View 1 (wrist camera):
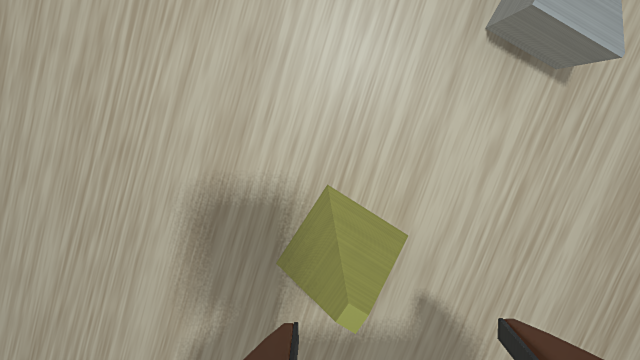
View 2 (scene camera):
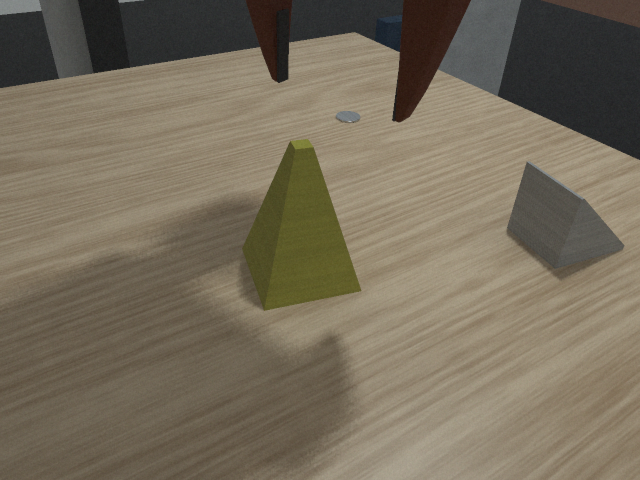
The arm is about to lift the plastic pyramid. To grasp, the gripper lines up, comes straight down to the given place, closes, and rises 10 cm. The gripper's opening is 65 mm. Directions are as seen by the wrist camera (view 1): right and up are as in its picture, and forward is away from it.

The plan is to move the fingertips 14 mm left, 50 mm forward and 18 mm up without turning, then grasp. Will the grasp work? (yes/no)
no

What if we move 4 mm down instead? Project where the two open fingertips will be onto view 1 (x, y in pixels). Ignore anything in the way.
(298, 343) and (497, 339)

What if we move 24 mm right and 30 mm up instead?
(372, 239) and (570, 235)

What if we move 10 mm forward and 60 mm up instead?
(300, 151) and (484, 146)

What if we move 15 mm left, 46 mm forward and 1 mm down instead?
(269, 295) and (417, 292)

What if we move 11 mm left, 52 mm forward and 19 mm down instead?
(281, 330) and (424, 327)

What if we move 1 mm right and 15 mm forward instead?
(303, 316) and (482, 312)

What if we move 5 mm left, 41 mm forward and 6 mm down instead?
(292, 310) and (444, 307)
